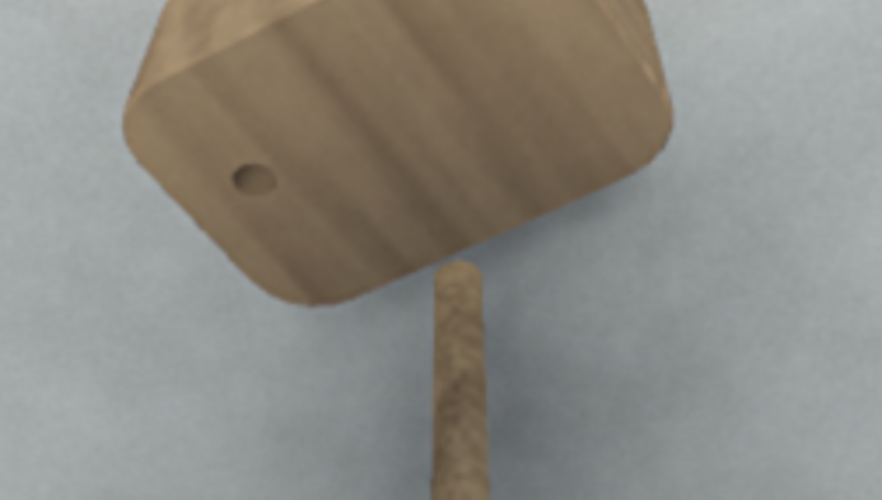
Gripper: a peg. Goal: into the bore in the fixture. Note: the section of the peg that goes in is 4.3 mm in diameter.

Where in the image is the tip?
(458, 278)
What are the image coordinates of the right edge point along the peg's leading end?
(482, 280)
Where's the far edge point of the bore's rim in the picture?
(253, 196)
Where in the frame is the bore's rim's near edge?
(255, 163)
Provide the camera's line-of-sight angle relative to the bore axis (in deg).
48°
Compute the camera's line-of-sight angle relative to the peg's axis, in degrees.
51°
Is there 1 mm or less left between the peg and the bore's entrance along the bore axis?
No
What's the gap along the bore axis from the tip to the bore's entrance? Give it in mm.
13.5 mm
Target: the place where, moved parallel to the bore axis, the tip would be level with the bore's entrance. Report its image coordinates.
(458, 158)
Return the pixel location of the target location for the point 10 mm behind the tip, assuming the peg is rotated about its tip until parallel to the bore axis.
(458, 391)
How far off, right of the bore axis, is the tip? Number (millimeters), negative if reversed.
20.4
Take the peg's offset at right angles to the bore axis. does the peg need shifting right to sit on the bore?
no
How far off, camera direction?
5.3 mm too close to the camera.
